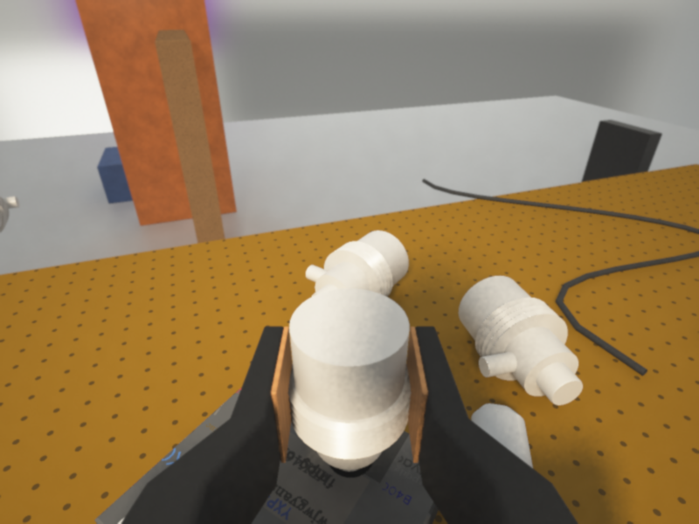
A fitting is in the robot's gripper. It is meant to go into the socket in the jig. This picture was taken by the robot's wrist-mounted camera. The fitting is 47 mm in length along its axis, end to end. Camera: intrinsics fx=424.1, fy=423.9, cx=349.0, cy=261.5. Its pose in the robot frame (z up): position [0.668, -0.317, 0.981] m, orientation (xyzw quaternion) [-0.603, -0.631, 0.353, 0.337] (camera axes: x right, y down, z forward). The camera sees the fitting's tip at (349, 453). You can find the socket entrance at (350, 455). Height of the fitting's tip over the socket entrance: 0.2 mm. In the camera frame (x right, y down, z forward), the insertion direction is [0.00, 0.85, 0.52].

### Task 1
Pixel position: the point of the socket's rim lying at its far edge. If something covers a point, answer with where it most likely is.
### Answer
(350, 435)
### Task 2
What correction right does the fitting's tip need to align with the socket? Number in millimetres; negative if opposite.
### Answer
0.3
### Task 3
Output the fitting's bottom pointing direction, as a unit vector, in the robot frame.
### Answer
[0.00, 0.00, -1.00]
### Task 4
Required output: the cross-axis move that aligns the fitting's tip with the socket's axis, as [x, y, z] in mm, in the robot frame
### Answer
[0.3, 0.3, 0.0]
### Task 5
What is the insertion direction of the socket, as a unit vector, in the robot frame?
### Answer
[0.00, 0.00, -1.00]
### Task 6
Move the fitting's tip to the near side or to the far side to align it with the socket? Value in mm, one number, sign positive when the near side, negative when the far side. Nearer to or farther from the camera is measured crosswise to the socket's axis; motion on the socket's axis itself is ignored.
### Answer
0.3
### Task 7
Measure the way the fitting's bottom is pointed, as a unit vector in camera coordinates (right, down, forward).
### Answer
[0.00, 0.85, 0.52]
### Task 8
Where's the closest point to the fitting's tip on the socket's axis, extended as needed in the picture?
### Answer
(350, 454)
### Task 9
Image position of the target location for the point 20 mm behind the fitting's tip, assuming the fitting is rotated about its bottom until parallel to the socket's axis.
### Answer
(349, 405)
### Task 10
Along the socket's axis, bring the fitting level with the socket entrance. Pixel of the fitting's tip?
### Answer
(349, 454)
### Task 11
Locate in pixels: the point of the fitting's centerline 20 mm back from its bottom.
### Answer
(349, 405)
